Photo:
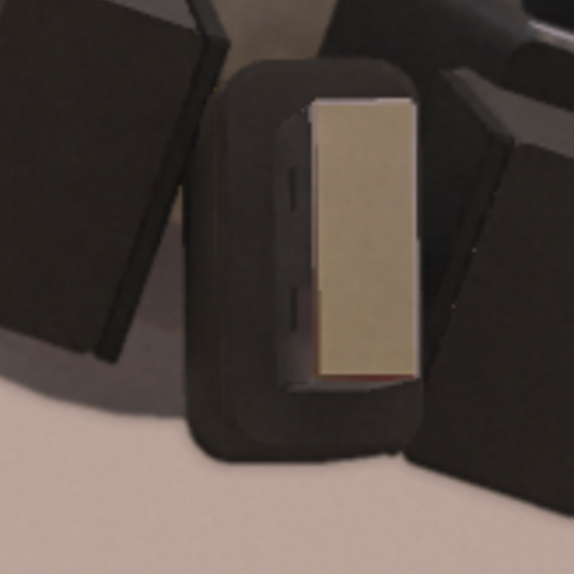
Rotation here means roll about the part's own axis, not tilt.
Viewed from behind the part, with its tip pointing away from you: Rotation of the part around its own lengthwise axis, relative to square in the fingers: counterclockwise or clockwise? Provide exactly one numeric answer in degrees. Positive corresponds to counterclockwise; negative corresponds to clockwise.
-19
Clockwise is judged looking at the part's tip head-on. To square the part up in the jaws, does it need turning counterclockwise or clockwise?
clockwise
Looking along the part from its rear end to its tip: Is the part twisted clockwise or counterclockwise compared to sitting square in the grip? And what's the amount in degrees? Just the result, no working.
clockwise, 19 degrees
